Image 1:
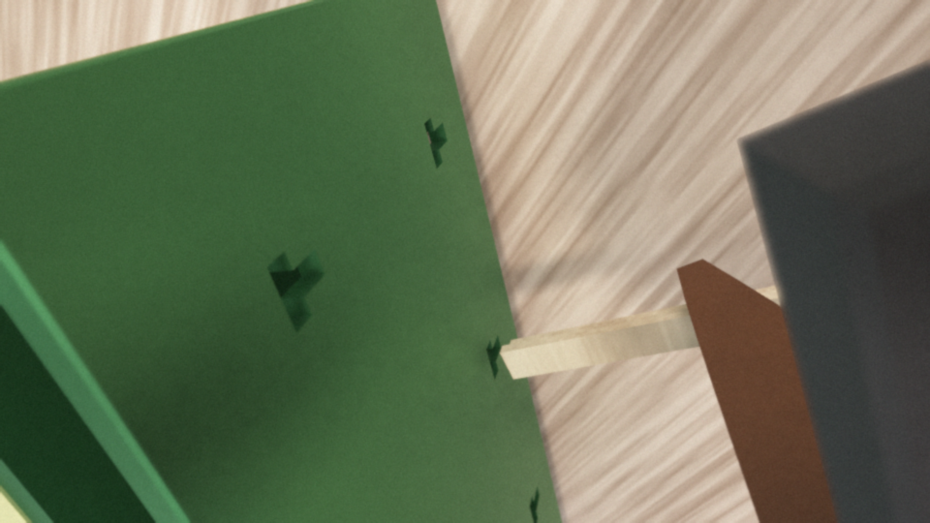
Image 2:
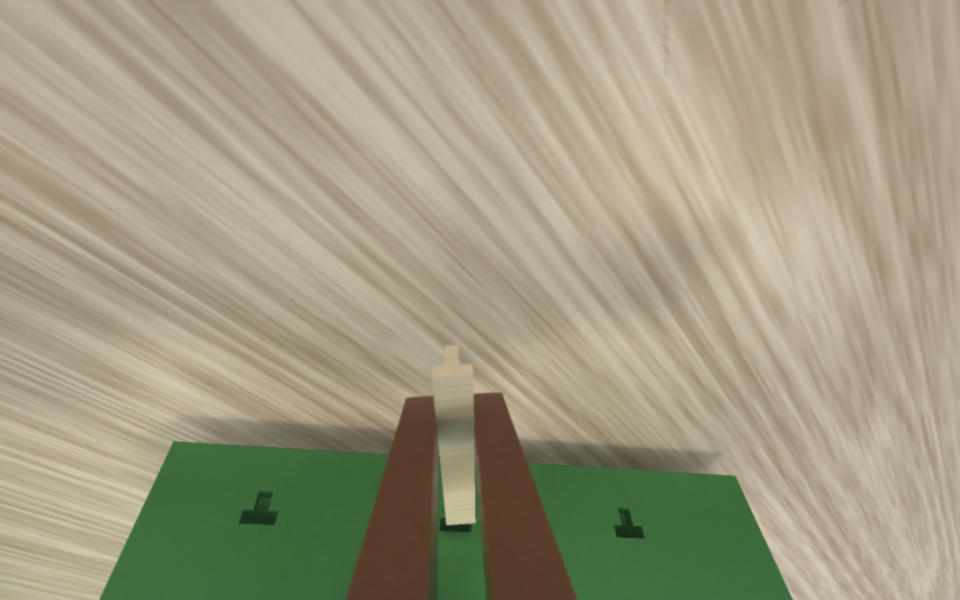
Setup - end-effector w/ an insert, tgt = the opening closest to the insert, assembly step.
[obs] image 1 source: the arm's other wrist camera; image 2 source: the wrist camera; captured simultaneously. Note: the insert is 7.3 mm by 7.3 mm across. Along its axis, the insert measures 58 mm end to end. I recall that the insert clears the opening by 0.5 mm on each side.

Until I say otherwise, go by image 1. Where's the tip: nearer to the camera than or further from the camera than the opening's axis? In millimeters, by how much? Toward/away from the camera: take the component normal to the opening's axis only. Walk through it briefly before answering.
Image 1: tip at (510, 355), opening at (495, 352)
Image 2: tip at (460, 509), opening at (455, 515)
Let g be the gap along the axis, d the offset away from image 1's camera, and s the offset downward in image 1
s ≈ 0.5 mm
In image 1 it looks 3.2 mm out along the axis: 0.95 g + 0.31 d = 3.2
In image 2 it looks 1.7 mm out along the axis: 0.44 g + 0.85 d - 0.28 s = 1.7
Solving: g = 3.2 mm, d = 0.5 mm
So: 0.5 mm further
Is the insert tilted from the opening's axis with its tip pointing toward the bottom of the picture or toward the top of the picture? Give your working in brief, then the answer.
Tip at (510, 355)
30 mm back along its center line: (650, 327)
If it were straight, that would be at (656, 352)
The difference has a component of 25.0 px toward the top of the picture
At about 5.18 px/mm, that's 25.0 / 5.18 = 4.8 mm
Its rear end leans asin(4.8 / 30) = 9° that way, so its tip points toward the bottom of the picture
So: down
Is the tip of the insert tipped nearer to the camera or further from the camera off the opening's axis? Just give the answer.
further
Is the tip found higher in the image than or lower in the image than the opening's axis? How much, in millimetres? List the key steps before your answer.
Tip at (510, 355), opening at (495, 352)
Gap along the axis ≈ 3.2 mm
Pushed straight in, it lands at (495, 355)
Its miss has a component of 2.6 px toward the bottom of the picture
Scale that way ≈ 4.67 px/mm
Offset = 2.6 / 4.67 = 0.6 mm
So: 0.6 mm lower
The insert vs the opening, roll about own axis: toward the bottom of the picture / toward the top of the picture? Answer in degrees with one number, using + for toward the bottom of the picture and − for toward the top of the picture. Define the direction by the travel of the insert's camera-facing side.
1
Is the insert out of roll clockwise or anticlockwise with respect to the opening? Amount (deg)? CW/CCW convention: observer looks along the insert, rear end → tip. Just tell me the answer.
1° anticlockwise
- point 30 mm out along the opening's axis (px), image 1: (638, 350)
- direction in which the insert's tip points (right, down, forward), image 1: [-0.87, 0.24, 0.42]
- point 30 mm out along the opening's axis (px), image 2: (477, 454)
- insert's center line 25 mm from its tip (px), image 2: (457, 457)
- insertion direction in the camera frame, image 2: [-0.20, 0.74, 0.65]
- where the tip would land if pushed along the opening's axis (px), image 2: (458, 515)
